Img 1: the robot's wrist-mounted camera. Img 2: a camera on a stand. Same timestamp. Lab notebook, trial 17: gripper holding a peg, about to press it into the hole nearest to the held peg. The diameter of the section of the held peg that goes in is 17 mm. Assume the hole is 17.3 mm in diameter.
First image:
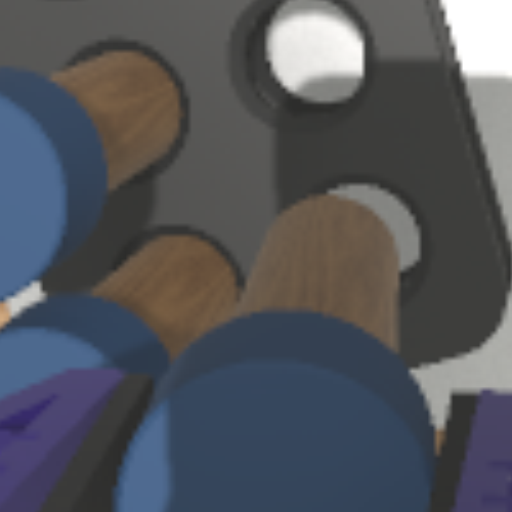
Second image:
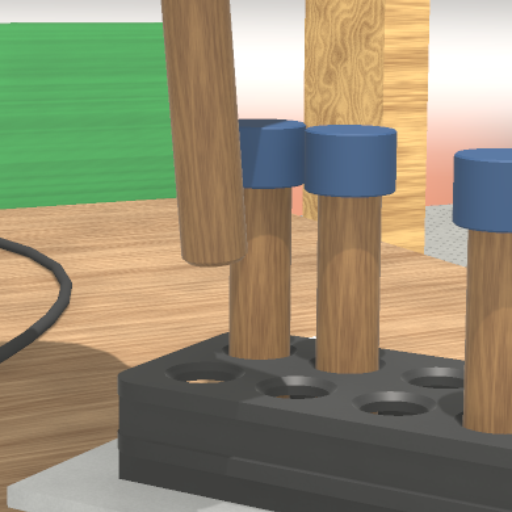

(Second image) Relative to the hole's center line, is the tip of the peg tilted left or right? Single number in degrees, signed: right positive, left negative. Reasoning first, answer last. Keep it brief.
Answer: Tip at (215, 259)
50 mm back along its center line: (200, 66)
If it were straight, that would be at (216, 64)
The difference has a component of 15.8 px left
At about 4.0 px/mm, that's 15.8 / 4.0 = 4.0 mm
Its tail end leans asin(4.0 / 50) = 5° that way, so its tip points right
=> 5

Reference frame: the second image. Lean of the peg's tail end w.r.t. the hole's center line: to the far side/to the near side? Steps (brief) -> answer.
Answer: If it were straight, the peg would be seen about 79° from end-on
It's seen about 74° from end-on
Its tail end leans 79 - 74 = 5° to the near side, so its tip points to the far side
=> Near side

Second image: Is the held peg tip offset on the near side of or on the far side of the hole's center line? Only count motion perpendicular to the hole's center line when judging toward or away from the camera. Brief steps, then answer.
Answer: The second image: tip at (215, 259), hole at (205, 372)
The first image: tip at (330, 261), hole at (357, 247)
Let g be the gap along the axis, d the offset away from the second image's camera, and s the offset to the right in the second image
s ≈ 2.5 mm
In the second image it looks 28.6 mm out along the axis: 0.97 g + 0.26 d = 28.6
In the first image it looks 3.3 mm out along the axis: 0.26 g + 0.96 d - 0.12 s = 3.3
Solving: g = 30.7 mm, d = -4.6 mm
=> Near side
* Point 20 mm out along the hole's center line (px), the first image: (335, 280)
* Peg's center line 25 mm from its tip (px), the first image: (319, 310)
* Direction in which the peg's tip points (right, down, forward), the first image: [-0.10, -0.22, 0.97]
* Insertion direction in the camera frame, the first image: [0.02, -0.23, 0.97]
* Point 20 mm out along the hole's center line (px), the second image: (205, 297)
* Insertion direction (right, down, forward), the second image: [-0.01, 0.99, 0.12]
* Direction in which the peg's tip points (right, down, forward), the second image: [0.06, 0.98, 0.21]
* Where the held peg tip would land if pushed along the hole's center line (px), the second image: (214, 376)
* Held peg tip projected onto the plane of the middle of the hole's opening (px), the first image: (365, 211)
